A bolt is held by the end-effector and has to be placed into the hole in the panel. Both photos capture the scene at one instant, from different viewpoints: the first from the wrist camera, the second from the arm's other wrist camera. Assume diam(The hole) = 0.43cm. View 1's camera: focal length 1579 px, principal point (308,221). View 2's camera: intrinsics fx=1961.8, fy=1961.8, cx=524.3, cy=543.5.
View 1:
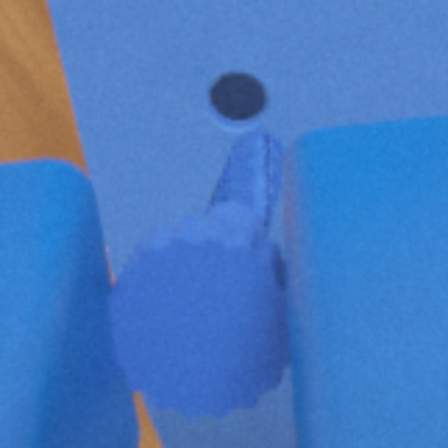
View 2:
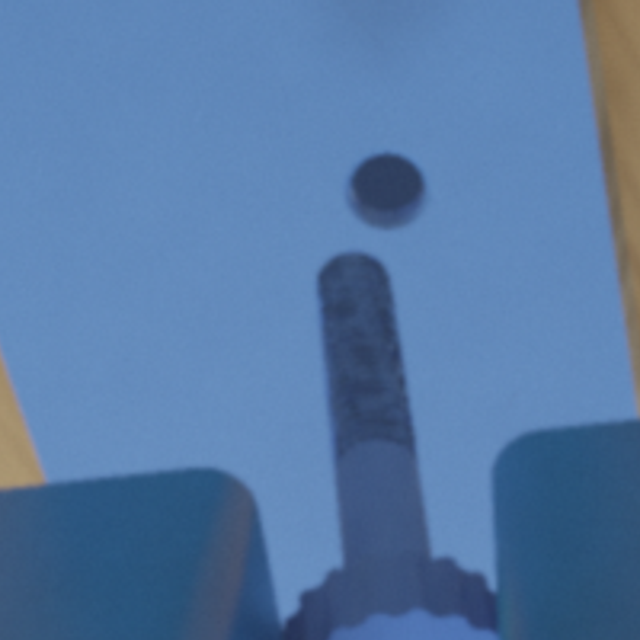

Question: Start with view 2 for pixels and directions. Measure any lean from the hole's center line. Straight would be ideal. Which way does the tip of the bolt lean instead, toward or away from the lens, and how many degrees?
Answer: Toward the lens, 6°
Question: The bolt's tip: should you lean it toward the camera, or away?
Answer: away
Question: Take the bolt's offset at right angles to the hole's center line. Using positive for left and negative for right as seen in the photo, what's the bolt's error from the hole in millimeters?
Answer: +2.1 mm
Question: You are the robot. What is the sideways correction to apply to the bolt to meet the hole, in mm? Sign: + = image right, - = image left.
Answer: +2.1 mm
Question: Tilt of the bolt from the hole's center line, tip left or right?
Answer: left
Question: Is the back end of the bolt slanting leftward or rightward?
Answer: It slants rightward.
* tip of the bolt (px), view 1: (259,157)
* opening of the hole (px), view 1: (237,102)
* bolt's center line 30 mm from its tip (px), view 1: (203,321)
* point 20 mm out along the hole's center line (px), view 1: (221,211)
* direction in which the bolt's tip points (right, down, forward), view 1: [0.06, -0.31, 0.95]
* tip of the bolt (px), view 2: (353,282)
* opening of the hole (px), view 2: (387,190)
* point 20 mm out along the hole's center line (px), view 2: (397,359)
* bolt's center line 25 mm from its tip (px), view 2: (392,600)
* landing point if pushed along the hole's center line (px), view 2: (351,193)
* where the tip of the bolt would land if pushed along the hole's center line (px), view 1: (264,100)
